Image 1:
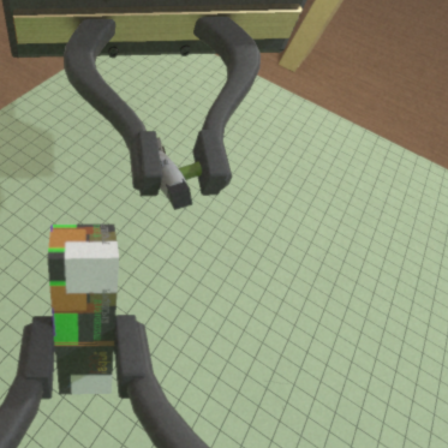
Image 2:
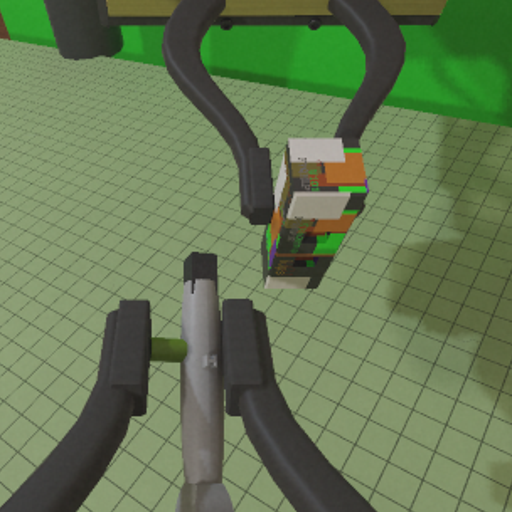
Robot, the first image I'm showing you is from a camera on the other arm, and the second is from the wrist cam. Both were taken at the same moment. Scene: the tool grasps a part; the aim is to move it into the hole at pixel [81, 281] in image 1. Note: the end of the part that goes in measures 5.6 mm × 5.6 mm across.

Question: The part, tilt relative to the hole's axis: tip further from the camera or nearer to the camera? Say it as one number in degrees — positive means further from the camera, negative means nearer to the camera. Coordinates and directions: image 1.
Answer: -6

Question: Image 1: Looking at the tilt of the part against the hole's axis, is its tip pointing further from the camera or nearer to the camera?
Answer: nearer

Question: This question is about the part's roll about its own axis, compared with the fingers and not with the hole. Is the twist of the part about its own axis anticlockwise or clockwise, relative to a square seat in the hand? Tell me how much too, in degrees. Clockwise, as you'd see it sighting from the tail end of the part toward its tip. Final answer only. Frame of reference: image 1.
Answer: 17° clockwise

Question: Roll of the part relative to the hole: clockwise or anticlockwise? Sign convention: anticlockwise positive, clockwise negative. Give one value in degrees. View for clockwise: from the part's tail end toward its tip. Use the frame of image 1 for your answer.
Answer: -17

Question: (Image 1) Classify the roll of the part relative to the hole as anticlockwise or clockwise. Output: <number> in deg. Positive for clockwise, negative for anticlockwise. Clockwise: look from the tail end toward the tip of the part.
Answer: 17

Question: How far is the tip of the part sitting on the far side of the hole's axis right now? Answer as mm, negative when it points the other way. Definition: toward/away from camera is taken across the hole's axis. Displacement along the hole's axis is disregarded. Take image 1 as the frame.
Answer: -11

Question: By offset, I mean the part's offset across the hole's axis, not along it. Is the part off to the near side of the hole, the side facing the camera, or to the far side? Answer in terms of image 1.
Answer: near
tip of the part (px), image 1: (182, 199)
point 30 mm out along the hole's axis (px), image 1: (80, 228)
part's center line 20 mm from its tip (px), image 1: (168, 178)
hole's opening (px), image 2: (316, 237)
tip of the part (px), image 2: (200, 257)
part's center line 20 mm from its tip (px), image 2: (201, 350)
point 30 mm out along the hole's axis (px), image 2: (331, 351)
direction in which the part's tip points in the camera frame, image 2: [0.00, -0.93, 0.36]
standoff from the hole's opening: 15 mm
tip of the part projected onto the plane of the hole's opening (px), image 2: (199, 198)
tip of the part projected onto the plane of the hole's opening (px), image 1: (194, 225)
